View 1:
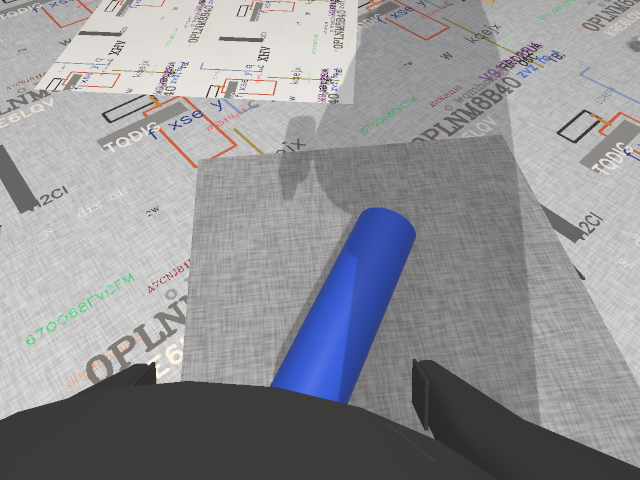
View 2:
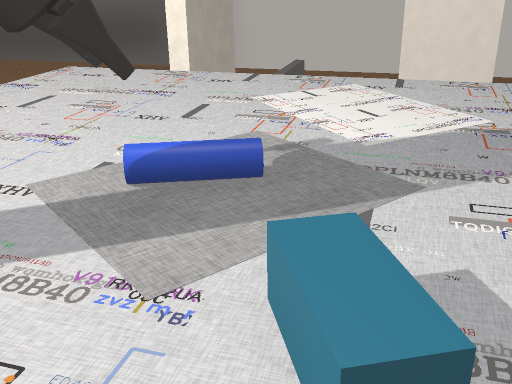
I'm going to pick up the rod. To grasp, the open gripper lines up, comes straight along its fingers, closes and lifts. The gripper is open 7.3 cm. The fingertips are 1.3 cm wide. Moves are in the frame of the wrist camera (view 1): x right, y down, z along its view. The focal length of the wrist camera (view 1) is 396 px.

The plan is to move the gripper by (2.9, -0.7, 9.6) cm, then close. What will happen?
It slips out of the fingers as they lift.

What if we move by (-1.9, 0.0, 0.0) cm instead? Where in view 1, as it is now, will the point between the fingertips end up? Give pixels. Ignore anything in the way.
(219, 382)

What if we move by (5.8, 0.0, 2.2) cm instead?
(460, 358)

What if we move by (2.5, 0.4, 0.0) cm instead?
(371, 397)

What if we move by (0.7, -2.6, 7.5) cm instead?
(313, 270)

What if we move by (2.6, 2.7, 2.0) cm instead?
(367, 440)

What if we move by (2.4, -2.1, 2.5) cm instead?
(361, 297)

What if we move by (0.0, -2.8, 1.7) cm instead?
(289, 279)
